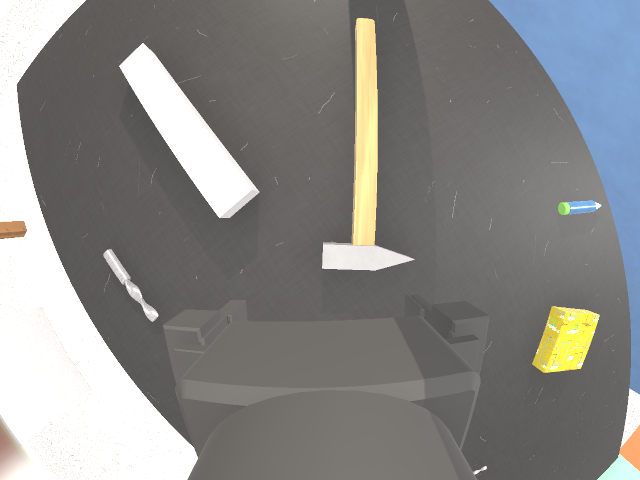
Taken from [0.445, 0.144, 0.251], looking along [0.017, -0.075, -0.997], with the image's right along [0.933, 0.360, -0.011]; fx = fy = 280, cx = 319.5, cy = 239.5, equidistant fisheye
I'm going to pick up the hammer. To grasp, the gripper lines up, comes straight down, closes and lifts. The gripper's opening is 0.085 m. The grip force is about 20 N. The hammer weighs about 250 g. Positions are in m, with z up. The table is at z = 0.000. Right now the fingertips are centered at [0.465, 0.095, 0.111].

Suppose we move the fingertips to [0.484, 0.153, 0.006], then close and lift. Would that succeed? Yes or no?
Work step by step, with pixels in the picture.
Open fingertips: [320, 226] and [413, 224]
Their height above the table: 0.006 m
Way in: clear.
The fingers overlap it by 0.010 m from their tips.
Width at the pads: 0.019 m
Once gripped, the pads press on it head-on.
Weight: about 250 g
Center of mass: [360, 233], 0.007 m horizontally from the middle of where it's gripped
The pads can hold that.
Answer: Yes

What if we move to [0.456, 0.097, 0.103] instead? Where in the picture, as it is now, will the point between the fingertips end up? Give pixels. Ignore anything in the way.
[311, 305]

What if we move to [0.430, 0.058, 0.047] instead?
[265, 316]

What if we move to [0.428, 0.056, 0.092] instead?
[248, 339]

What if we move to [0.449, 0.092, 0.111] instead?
[294, 313]

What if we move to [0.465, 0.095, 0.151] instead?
[325, 354]

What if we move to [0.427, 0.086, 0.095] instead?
[259, 299]

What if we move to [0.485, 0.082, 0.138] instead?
[355, 376]

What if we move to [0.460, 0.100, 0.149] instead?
[319, 338]
